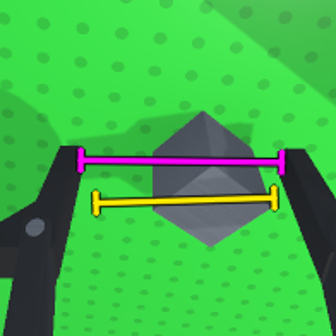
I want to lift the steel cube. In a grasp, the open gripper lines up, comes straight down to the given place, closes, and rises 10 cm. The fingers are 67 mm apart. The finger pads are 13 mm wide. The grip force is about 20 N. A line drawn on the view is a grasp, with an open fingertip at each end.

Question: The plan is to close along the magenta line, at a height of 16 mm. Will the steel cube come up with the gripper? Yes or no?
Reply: No
